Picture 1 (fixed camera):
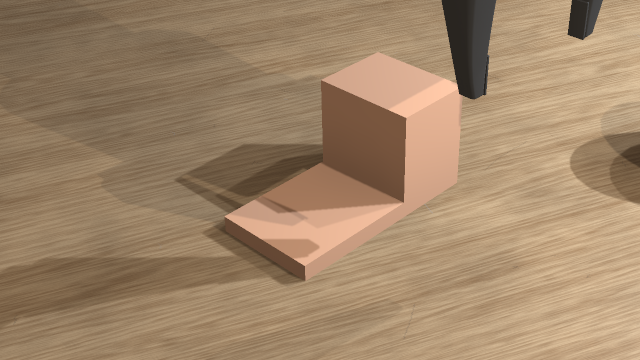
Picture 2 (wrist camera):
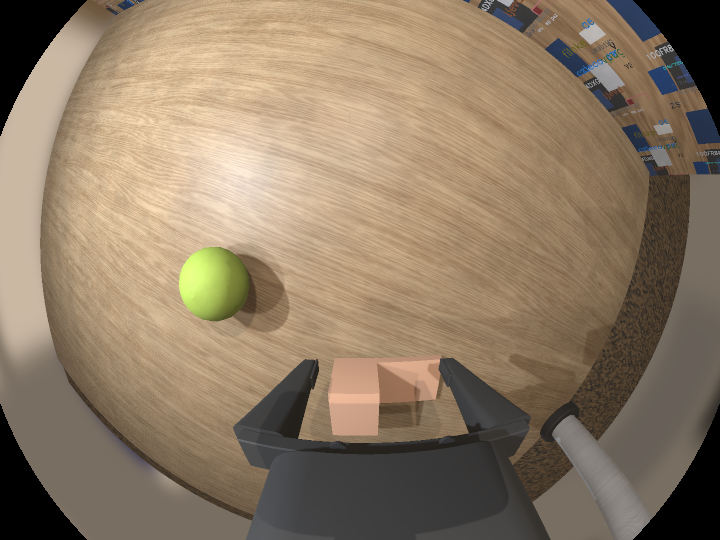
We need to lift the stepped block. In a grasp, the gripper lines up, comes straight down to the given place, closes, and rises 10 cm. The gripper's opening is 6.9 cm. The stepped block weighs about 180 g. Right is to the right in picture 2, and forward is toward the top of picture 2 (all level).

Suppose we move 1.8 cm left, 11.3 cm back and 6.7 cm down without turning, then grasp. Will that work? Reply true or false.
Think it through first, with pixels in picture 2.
Open fingertips: (321, 416) and (388, 417)
Their height above the table: 4.3 cm
Way in: clear.
The fingers overlap it by 1.7 cm from their tips.
Width at the pads: 4.4 cm
Once gripped, the pads press on it head-on.
Weight: about 180 g
Center of mass: (366, 393), 2.2 cm horizontally from the middle of where it's gripped
The pads can hold that.
Answer: true

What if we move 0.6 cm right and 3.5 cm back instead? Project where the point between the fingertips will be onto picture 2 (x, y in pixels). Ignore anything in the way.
(387, 409)

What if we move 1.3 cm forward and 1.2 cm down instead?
(379, 337)

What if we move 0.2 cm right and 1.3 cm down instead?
(382, 354)

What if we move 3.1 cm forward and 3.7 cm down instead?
(377, 294)
